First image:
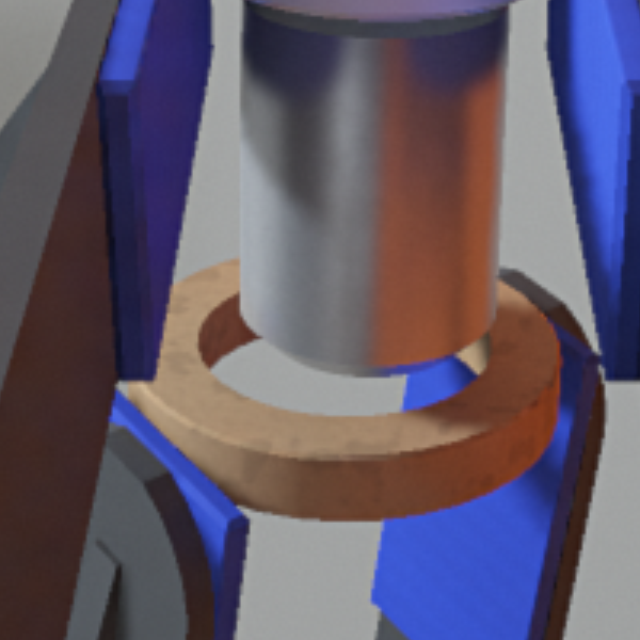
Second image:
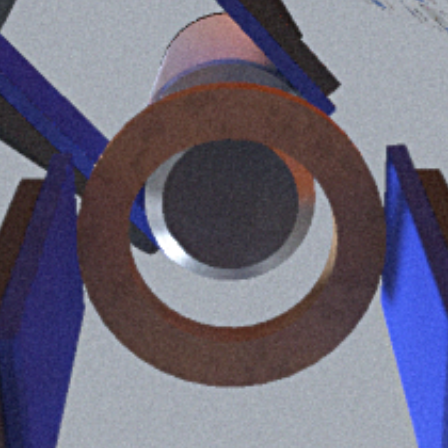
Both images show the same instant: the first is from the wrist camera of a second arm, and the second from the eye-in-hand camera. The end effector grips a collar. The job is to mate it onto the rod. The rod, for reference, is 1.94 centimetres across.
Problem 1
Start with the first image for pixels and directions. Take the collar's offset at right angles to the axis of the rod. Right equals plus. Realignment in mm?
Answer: 1.7 mm

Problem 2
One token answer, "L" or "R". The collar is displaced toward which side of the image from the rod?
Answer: L

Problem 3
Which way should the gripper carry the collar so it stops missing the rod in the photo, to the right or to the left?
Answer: It should carry it to the right.

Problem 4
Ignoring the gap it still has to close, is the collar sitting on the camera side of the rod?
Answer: No

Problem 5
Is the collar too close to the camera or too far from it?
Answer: Too far

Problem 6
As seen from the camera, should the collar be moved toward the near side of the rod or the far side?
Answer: near
